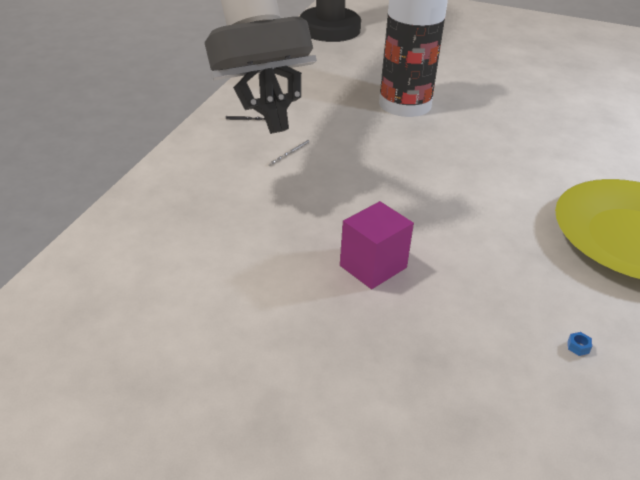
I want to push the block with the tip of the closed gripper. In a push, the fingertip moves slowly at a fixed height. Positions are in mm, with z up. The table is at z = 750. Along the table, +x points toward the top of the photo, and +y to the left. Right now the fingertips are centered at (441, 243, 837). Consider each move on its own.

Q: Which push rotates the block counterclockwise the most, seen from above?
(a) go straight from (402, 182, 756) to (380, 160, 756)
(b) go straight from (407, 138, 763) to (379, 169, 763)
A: (b)

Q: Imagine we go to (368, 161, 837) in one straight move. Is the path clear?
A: Yes.

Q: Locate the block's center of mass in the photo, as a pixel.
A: (375, 244)

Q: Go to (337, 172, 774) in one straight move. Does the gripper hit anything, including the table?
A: Yes.

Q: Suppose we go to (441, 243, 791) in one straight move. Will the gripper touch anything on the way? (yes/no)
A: no

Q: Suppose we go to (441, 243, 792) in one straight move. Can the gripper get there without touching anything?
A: Yes.
